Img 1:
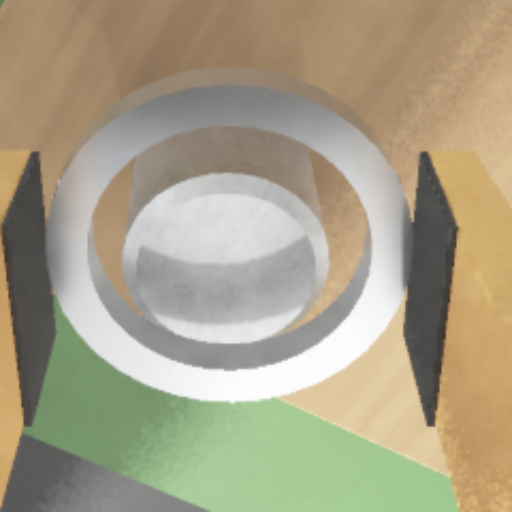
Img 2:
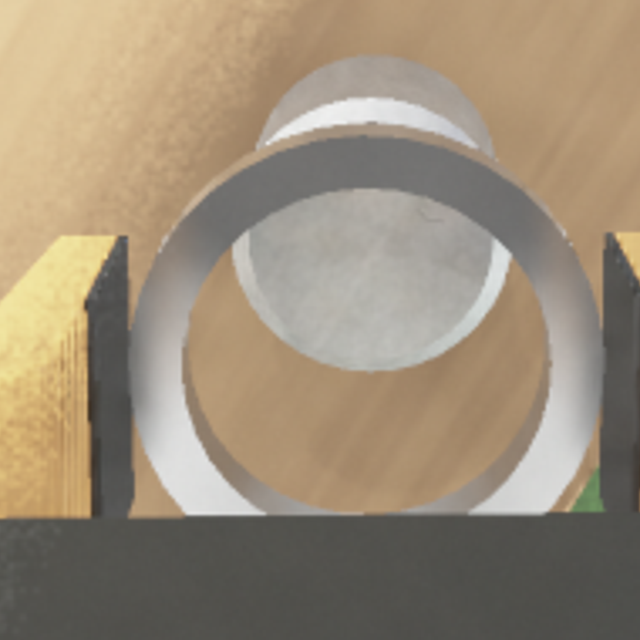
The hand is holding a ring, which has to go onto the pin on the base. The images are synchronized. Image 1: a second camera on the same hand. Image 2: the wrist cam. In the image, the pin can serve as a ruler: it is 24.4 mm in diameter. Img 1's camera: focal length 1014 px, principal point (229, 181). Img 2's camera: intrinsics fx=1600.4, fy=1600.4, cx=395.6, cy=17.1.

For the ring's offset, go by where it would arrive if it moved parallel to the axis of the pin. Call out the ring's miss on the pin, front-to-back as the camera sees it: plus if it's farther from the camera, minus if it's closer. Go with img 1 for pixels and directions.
-7.9 mm
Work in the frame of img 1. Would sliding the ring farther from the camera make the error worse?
No
